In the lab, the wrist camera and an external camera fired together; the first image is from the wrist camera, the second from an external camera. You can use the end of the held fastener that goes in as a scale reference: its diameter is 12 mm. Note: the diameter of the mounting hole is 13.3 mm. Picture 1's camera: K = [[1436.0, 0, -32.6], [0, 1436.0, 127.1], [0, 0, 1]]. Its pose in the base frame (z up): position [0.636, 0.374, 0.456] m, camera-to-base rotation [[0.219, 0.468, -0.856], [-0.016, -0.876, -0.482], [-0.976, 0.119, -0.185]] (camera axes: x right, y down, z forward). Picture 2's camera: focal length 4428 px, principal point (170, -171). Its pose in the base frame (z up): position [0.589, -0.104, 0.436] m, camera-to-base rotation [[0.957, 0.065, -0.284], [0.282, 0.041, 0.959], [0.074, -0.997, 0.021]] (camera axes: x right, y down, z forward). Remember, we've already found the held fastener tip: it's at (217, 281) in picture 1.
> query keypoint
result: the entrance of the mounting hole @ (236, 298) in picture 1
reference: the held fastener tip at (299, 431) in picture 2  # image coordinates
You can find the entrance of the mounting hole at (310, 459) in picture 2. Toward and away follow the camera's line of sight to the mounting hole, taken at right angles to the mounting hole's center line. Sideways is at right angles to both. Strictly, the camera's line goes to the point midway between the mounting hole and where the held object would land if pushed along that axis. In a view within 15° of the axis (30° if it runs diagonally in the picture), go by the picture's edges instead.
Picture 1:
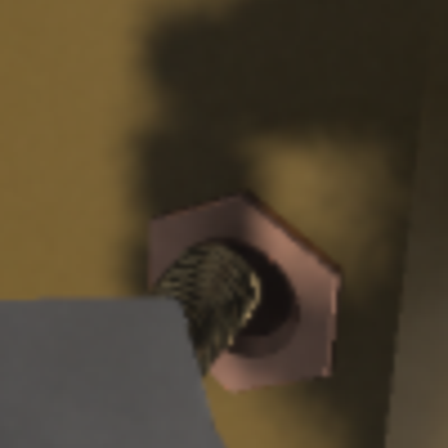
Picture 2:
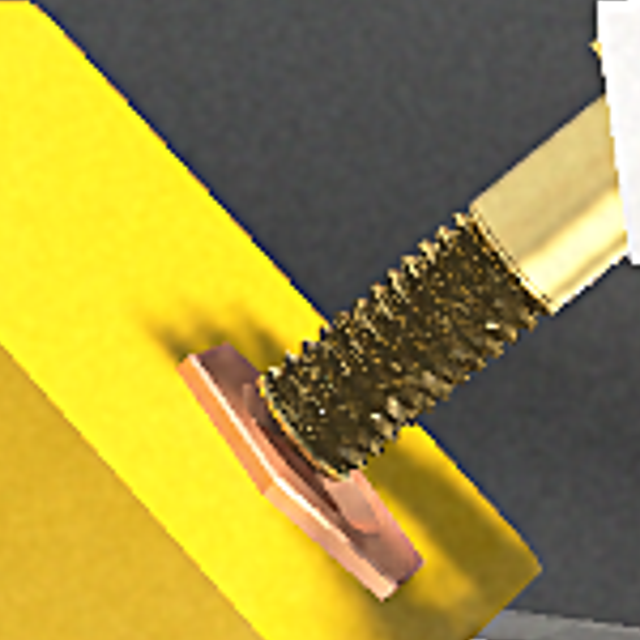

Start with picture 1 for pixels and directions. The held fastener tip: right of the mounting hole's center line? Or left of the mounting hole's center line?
left
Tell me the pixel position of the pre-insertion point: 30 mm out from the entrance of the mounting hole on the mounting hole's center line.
(121, 416)
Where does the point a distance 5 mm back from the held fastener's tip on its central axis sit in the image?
(202, 299)
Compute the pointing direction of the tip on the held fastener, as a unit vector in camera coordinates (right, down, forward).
[0.52, -0.38, 0.77]
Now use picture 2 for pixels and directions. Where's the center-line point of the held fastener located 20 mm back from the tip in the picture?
(476, 286)
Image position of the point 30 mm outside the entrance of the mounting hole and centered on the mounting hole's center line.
(565, 222)
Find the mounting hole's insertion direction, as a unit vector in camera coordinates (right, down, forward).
[-0.71, 0.69, 0.13]
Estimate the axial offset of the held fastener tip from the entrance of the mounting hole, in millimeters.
0.5
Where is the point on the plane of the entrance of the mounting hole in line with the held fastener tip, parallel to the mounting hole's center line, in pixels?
(295, 435)
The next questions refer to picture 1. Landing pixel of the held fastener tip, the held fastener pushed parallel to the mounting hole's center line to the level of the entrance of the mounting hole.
(219, 279)
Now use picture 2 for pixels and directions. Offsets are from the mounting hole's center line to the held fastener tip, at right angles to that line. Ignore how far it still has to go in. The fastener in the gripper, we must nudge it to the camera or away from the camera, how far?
To the camera, 2.1 mm.
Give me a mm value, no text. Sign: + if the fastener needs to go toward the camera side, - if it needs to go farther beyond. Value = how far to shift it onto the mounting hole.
2.1
